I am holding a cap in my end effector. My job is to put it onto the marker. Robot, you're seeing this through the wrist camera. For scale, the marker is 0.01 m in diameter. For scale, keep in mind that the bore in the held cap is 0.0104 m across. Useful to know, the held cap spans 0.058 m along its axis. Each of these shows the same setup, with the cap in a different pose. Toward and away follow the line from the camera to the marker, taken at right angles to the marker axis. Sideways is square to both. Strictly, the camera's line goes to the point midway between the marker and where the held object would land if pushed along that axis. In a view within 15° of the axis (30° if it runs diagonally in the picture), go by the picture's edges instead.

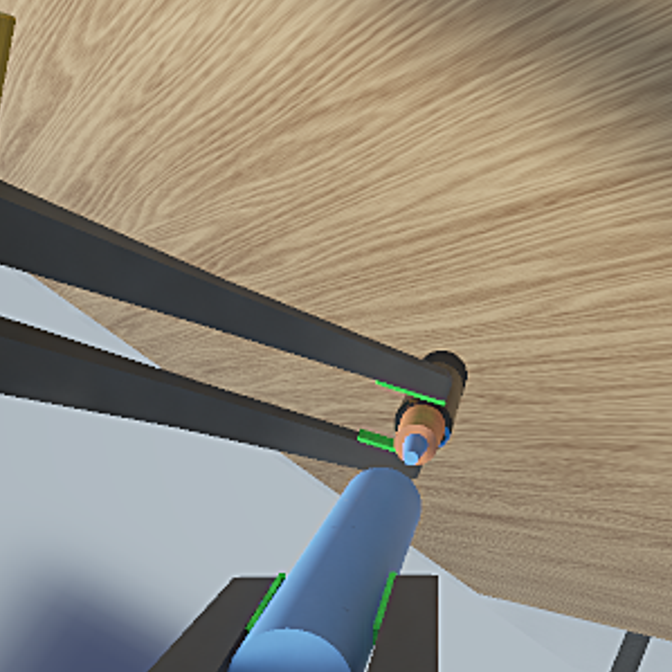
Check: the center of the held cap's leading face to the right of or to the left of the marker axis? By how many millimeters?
left, 1.7 mm

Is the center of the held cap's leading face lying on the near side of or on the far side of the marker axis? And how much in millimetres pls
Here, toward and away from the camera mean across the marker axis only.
near side, 0.1 mm
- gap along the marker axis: 23.2 mm

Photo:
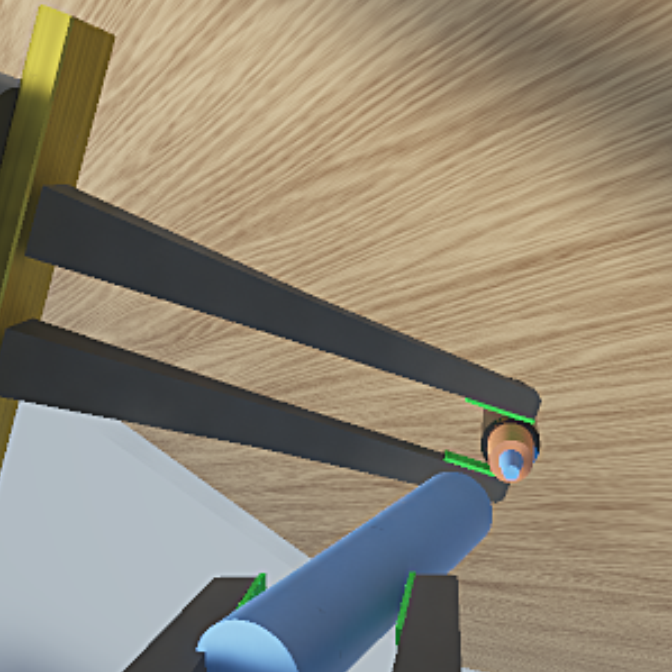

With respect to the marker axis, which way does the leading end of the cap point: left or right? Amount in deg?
right, 20°

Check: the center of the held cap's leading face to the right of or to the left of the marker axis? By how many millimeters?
left, 9.7 mm
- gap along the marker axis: 20.8 mm

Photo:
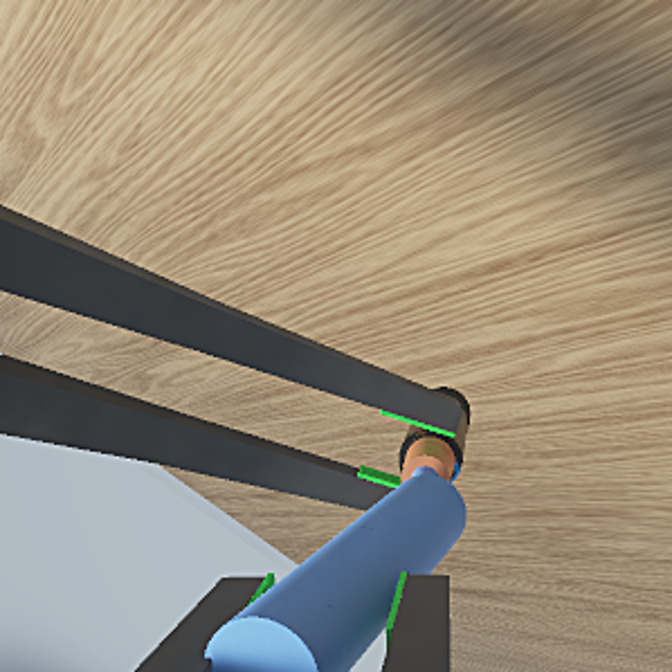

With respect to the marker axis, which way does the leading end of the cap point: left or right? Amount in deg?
right, 13°

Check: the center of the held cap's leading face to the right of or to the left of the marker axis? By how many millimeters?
right, 2.2 mm

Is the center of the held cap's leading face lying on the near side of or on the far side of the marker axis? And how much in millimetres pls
far side, 0.7 mm
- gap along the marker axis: 7.3 mm

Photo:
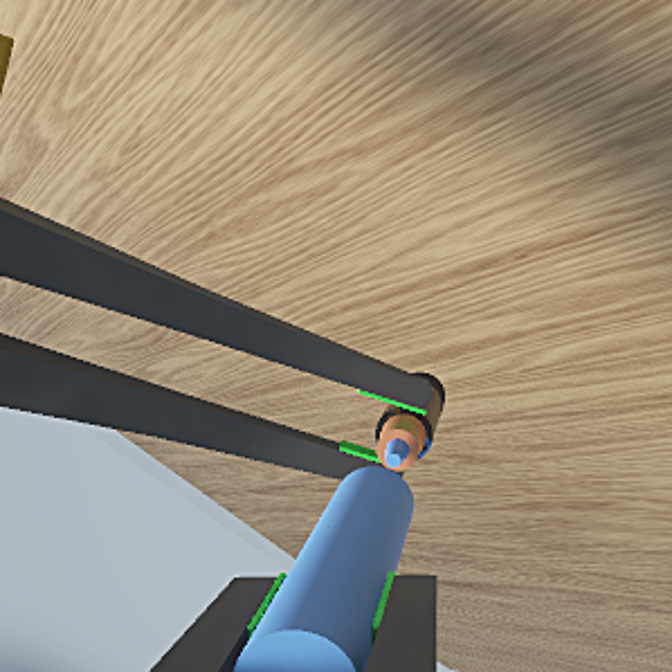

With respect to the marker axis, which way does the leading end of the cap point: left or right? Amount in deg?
0°

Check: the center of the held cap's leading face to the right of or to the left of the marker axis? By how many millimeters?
0.0 mm

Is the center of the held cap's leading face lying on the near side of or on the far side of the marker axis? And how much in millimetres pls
0.0 mm
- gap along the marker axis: 25.4 mm

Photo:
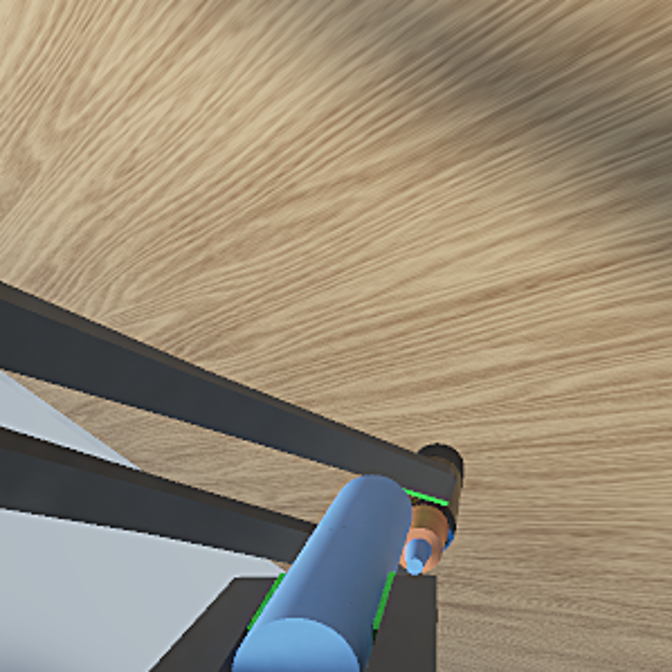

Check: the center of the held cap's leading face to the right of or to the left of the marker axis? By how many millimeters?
left, 9.9 mm

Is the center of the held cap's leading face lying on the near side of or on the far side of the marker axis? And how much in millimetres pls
near side, 9.5 mm
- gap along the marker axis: 4.8 mm

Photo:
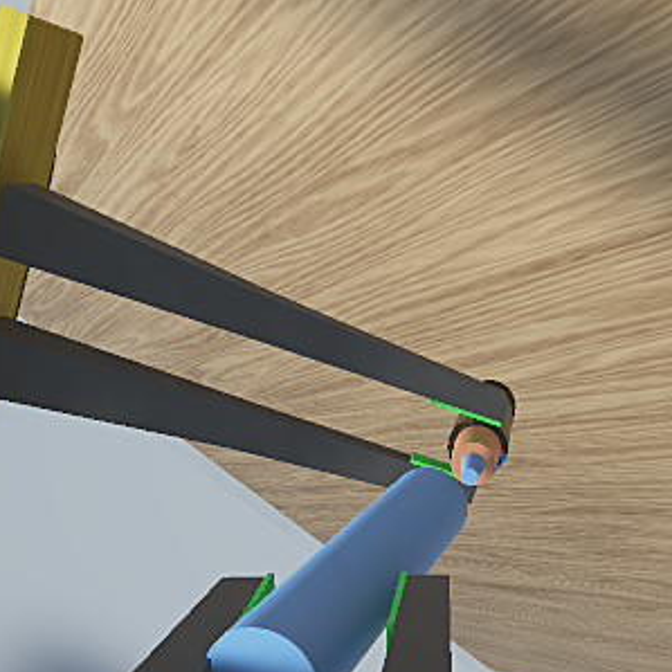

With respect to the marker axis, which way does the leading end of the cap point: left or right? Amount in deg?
right, 10°

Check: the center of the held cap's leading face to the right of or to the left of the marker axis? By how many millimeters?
left, 5.2 mm
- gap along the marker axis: 17.1 mm

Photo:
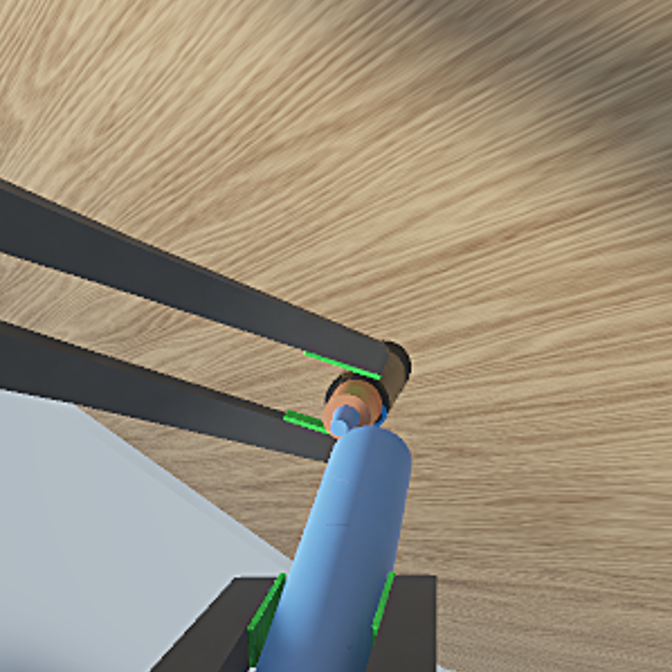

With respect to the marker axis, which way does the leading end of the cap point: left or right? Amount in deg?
left, 7°

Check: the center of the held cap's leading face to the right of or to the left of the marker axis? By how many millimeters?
right, 7.8 mm
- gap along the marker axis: 7.7 mm

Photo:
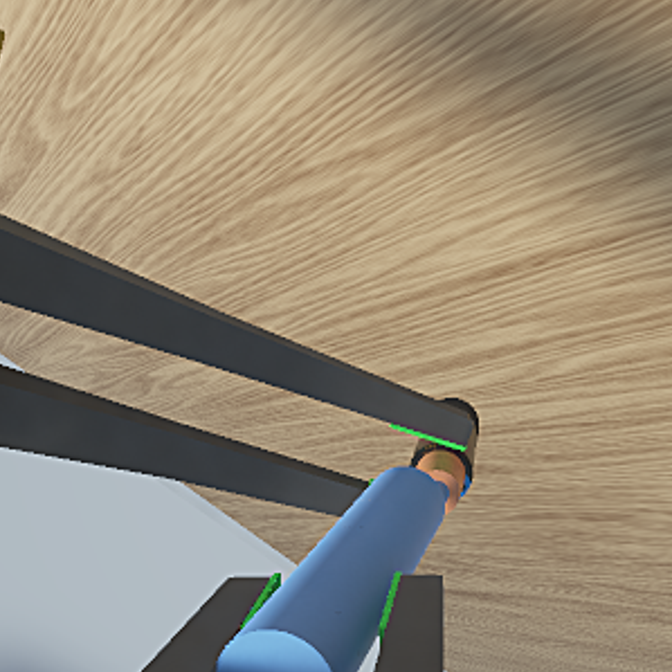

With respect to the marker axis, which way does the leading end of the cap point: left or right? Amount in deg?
right, 7°

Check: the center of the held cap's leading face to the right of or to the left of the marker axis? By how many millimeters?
left, 4.6 mm

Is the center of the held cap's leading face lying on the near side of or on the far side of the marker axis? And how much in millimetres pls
near side, 1.3 mm
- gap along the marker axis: 5.1 mm
